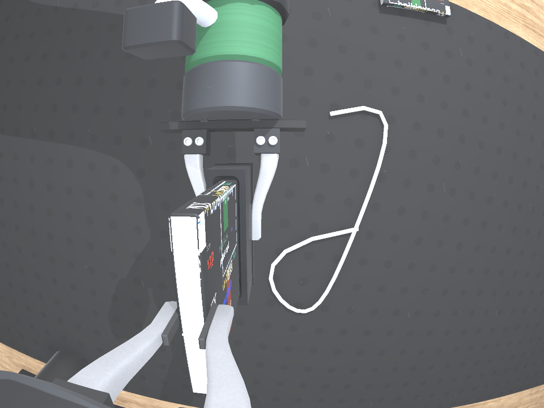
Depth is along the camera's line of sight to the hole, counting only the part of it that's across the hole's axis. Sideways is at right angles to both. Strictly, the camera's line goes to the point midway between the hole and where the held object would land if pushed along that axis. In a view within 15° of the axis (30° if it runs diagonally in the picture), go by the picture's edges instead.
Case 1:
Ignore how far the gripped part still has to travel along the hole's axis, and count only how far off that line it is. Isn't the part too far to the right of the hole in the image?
Yes

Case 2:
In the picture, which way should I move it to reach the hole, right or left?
left

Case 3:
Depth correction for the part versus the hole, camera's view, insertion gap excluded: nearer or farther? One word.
farther

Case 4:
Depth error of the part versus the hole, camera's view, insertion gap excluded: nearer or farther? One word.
nearer

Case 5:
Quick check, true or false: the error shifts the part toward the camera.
True
